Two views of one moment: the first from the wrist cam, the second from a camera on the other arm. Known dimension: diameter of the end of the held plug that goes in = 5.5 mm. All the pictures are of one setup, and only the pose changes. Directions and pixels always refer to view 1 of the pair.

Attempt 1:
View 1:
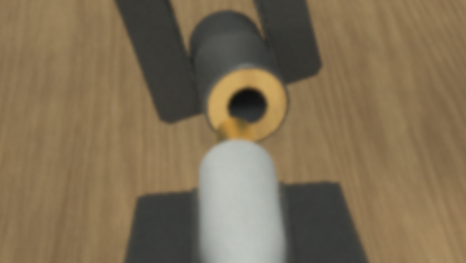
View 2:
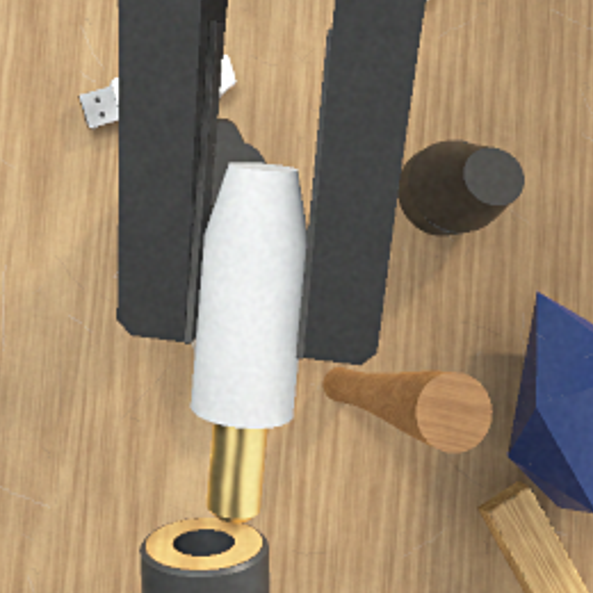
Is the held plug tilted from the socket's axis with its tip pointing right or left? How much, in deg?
7 degrees right
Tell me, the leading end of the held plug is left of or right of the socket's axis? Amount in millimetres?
3.1 mm left
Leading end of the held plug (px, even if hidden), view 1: (234, 132)
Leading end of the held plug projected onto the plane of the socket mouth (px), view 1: (232, 126)
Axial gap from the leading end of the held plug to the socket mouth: 1.7 mm

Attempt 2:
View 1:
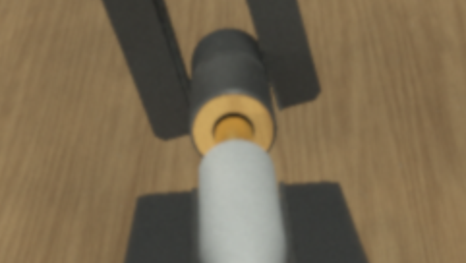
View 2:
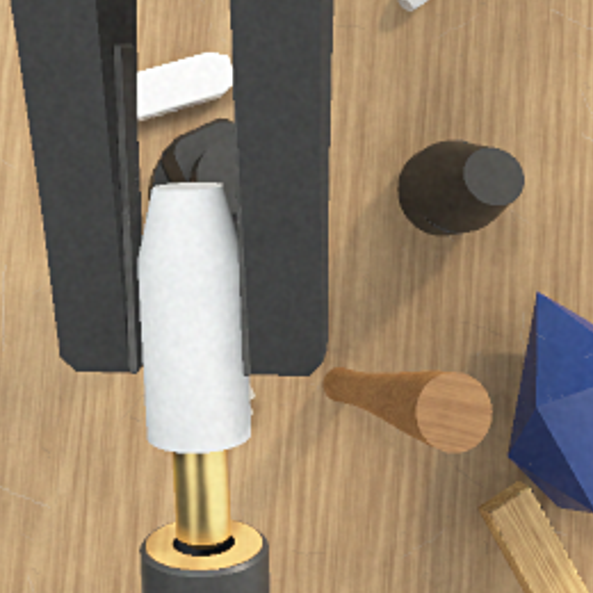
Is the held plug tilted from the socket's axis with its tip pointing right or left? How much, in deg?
0 degrees
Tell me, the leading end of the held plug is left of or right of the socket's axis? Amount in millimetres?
0.0 mm
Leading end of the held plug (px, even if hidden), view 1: (233, 132)
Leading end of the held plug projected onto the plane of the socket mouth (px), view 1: (233, 131)
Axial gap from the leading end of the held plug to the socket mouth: 0.2 mm
